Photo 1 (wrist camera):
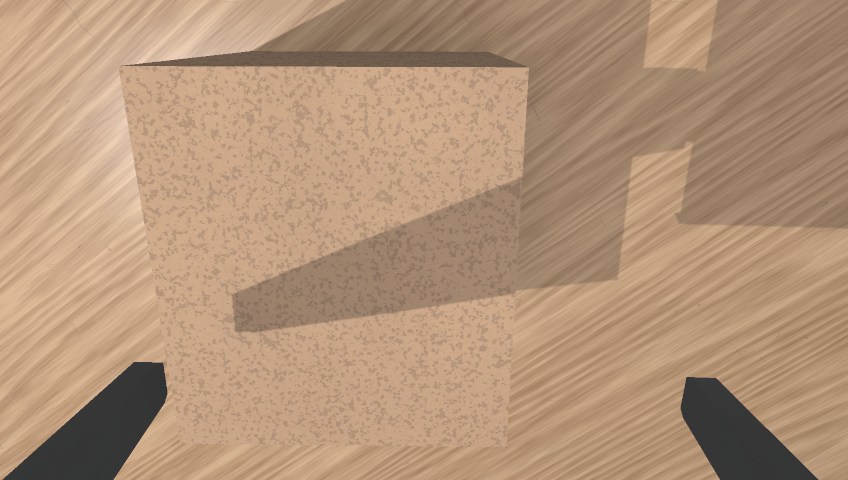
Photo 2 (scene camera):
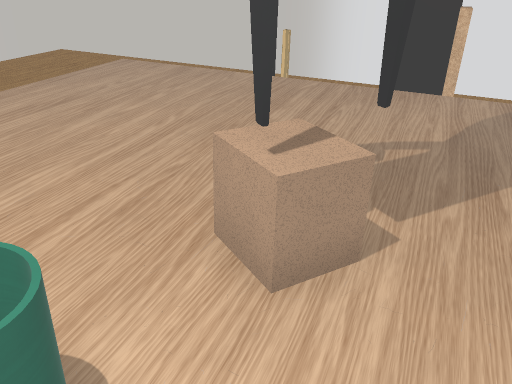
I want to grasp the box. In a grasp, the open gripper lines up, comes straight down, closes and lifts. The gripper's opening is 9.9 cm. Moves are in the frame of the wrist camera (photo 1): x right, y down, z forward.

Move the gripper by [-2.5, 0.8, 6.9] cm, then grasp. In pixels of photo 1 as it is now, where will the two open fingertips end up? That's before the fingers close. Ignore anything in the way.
[180, 351] and [502, 360]

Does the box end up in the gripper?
Yes.

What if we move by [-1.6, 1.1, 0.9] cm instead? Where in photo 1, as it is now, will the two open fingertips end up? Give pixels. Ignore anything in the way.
[107, 418] and [584, 431]

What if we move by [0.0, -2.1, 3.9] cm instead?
[231, 259] and [616, 270]

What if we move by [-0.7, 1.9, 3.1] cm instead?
[191, 428] and [597, 439]

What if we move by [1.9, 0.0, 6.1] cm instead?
[320, 330] and [657, 339]
